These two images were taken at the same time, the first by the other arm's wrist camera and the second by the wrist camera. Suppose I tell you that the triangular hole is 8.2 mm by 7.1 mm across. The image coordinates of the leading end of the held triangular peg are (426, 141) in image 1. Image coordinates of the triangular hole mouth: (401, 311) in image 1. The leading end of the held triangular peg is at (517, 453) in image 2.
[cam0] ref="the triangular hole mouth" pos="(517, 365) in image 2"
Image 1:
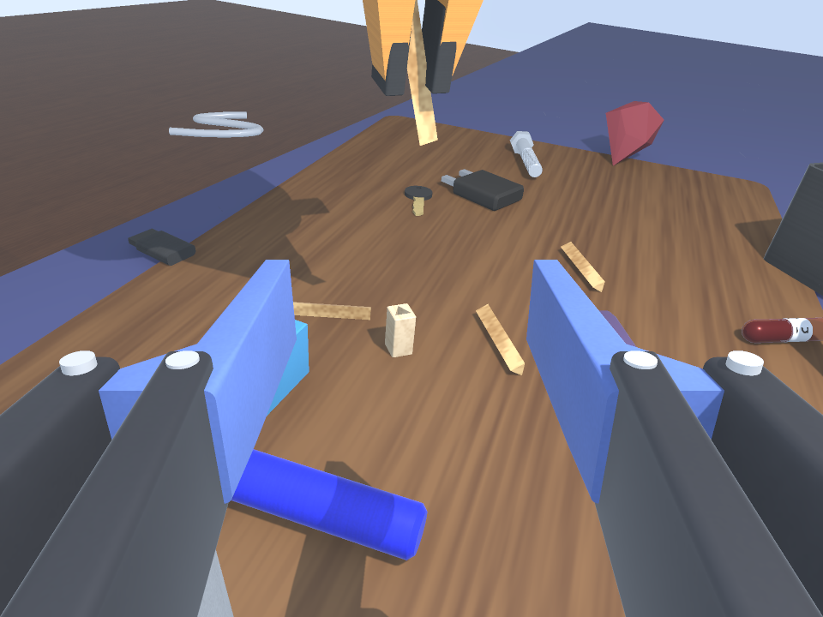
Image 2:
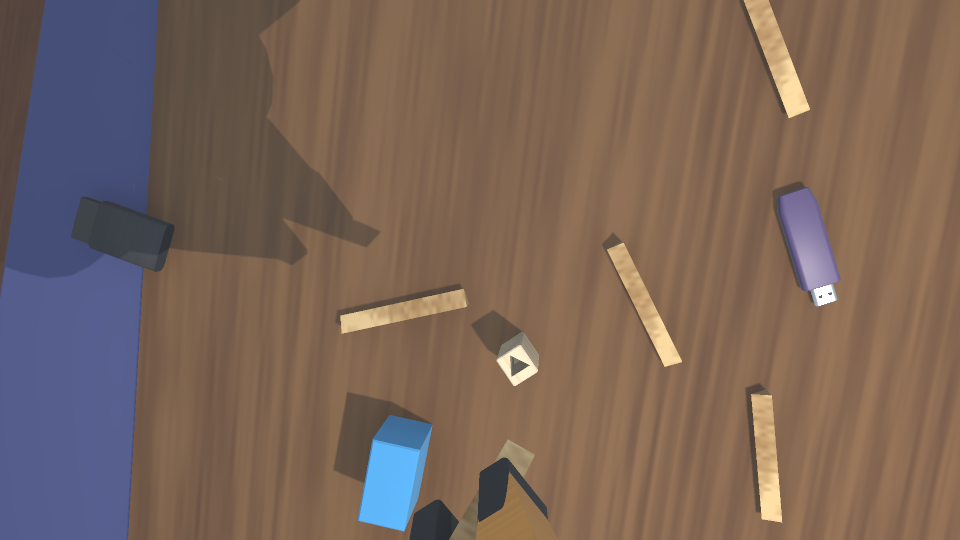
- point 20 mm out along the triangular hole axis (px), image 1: (404, 275)
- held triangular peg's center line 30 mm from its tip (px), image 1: (414, 62)
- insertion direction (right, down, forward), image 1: [-0.08, 0.82, 0.56]
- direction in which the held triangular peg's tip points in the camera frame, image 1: [0.17, 0.76, 0.63]
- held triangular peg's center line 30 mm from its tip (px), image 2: (479, 525)
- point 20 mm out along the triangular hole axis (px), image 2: (513, 381)
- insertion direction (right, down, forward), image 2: [0.08, -0.12, 0.99]
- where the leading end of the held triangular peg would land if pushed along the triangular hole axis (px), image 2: (529, 366)
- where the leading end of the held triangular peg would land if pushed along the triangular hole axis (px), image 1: (410, 313)
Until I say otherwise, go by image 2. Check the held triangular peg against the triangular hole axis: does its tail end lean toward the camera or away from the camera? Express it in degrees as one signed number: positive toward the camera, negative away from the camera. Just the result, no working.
-10
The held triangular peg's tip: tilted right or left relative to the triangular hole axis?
right
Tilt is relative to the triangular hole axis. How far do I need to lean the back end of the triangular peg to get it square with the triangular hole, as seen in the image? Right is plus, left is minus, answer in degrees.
11°
